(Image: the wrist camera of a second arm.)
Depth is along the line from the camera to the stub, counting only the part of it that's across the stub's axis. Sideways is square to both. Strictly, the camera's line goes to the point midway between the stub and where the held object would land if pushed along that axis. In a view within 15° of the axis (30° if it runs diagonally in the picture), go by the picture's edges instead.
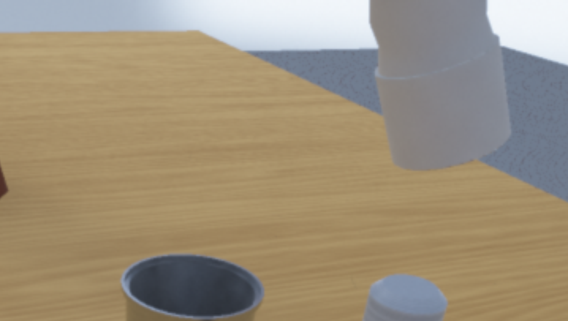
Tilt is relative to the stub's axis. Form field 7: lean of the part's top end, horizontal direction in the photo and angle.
Left, 22°

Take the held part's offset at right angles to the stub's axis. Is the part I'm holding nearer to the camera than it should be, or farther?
It's farther than it should be.

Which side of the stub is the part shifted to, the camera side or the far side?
The far side, 5 mm.
